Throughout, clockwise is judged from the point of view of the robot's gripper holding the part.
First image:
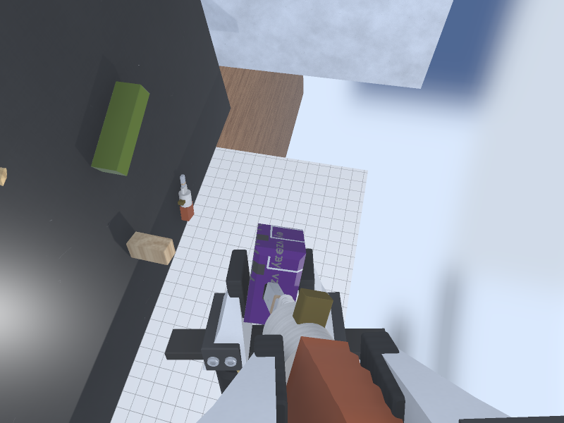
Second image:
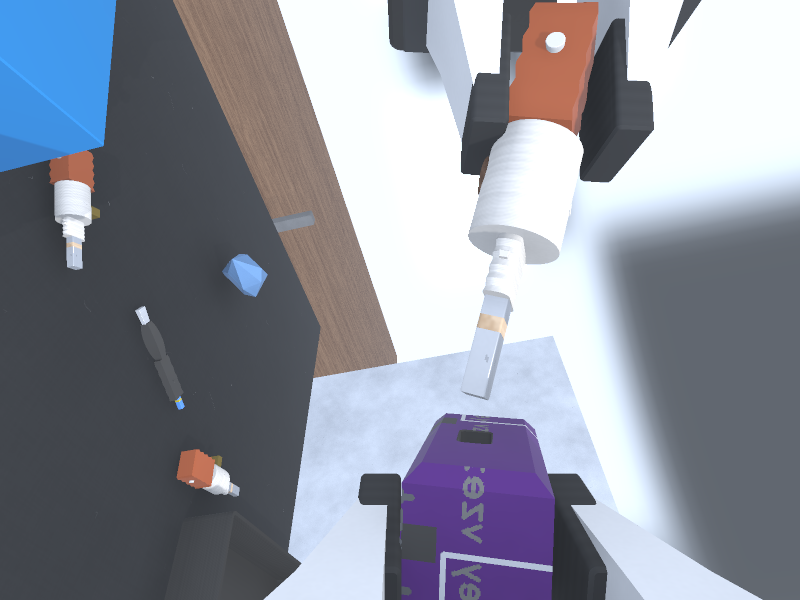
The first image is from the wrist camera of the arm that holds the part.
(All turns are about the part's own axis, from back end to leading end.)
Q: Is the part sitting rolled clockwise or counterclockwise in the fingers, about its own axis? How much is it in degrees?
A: 16° clockwise
